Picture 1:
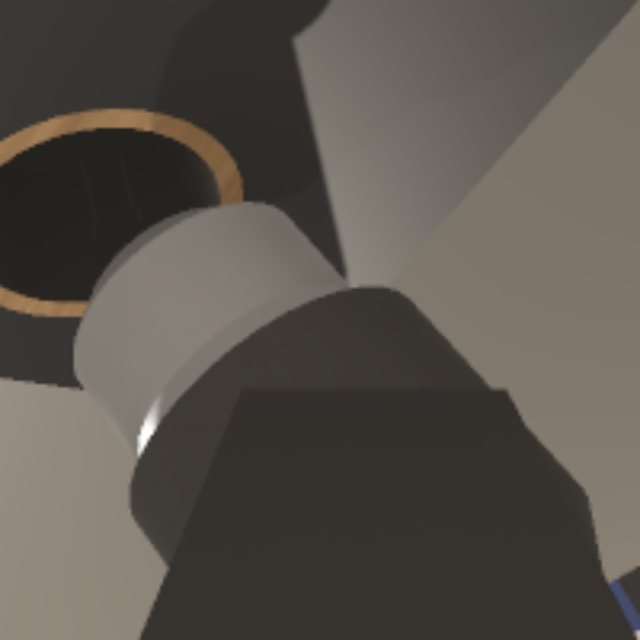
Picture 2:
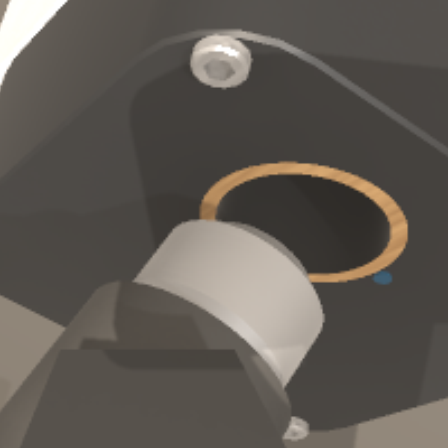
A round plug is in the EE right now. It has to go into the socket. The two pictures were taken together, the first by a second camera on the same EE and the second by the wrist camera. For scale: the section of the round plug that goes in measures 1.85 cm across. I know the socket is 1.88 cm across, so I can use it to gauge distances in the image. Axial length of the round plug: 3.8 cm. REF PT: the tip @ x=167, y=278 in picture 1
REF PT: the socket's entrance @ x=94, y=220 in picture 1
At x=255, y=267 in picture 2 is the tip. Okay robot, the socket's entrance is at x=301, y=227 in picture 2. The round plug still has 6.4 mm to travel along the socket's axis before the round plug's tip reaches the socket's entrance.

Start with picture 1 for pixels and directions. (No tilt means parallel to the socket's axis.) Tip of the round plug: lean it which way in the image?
Right

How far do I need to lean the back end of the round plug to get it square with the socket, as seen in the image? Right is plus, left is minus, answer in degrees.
-21°

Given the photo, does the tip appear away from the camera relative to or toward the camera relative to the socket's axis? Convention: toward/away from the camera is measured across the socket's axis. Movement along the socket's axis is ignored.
Away

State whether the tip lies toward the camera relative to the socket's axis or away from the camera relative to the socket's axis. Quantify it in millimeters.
Away, 0.6 mm

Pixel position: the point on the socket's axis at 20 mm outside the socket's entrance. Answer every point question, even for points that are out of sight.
x=146, y=447

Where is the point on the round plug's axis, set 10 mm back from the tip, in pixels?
x=246, y=376

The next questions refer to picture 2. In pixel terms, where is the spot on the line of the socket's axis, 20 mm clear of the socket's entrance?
x=274, y=391

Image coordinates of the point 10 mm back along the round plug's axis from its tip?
x=206, y=335

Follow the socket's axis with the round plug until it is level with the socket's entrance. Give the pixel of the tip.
x=264, y=218

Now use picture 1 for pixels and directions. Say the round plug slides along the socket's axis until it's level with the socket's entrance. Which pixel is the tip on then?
x=150, y=212
